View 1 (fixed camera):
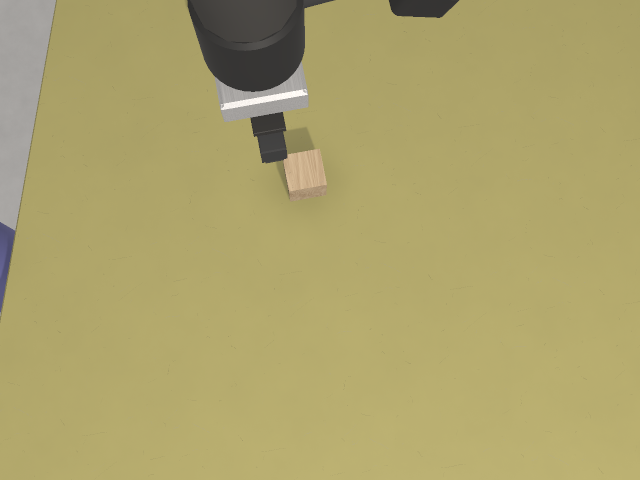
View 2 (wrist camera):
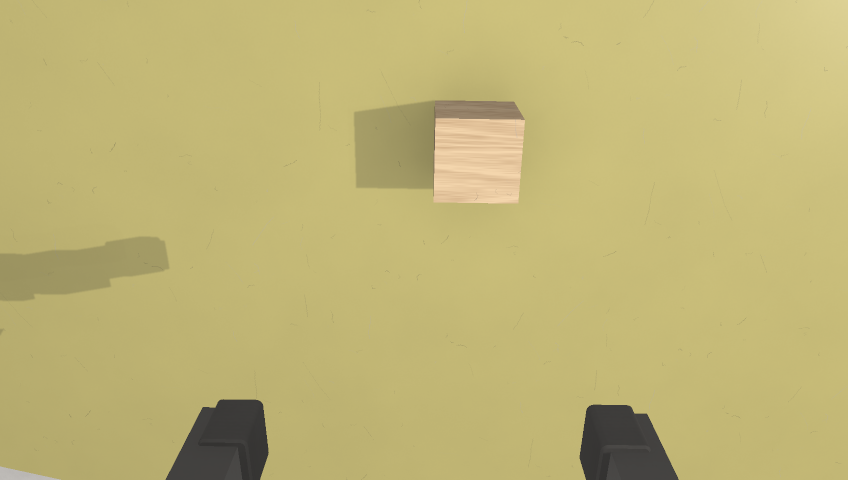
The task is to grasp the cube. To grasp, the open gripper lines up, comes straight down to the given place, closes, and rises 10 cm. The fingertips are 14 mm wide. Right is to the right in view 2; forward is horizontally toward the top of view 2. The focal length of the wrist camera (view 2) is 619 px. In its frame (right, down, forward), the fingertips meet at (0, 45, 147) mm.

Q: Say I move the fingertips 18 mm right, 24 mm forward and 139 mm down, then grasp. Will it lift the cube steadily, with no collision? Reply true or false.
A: true
